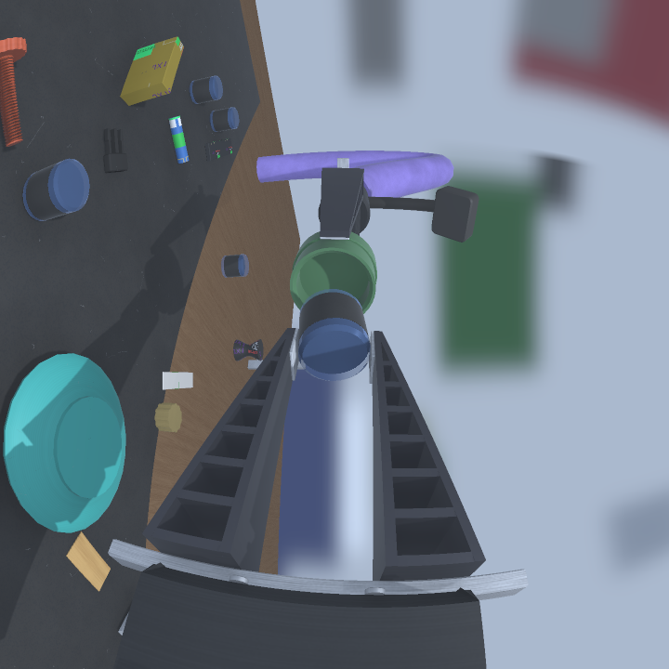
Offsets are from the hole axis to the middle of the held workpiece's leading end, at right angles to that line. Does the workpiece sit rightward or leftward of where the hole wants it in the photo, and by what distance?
Rightward, 1.3 mm

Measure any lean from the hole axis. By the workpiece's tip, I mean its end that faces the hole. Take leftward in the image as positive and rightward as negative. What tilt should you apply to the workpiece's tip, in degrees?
-7°

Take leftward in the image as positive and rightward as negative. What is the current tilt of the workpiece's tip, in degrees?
7°

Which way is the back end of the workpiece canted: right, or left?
It's canted right.

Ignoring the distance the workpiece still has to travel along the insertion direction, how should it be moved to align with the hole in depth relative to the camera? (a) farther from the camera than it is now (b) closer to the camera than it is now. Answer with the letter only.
b

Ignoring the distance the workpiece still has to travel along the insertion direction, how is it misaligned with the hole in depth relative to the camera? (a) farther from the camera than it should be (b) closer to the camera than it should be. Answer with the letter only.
a
